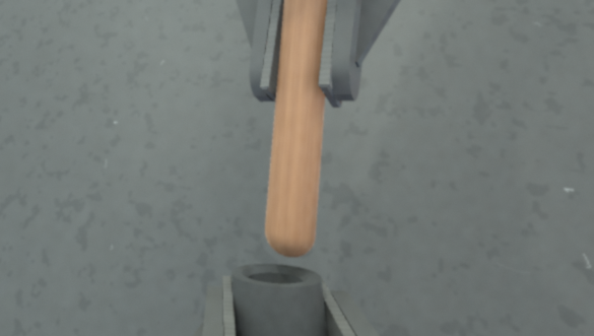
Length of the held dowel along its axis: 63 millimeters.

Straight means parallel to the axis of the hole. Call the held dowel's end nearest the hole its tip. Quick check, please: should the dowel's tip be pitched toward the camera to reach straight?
Yes
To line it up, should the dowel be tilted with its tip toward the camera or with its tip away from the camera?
Tilt it 2° with its tip toward the camera.
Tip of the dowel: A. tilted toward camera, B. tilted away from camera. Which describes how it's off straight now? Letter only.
B
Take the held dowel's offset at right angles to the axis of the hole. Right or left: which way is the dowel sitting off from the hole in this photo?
right
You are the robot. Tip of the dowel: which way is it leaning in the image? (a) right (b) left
b
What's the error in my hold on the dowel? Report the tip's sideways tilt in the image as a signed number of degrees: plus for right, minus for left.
-9°
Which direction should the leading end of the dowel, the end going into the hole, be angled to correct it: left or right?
right
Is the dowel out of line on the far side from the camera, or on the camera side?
On the far side from the camera, 3.2 mm.
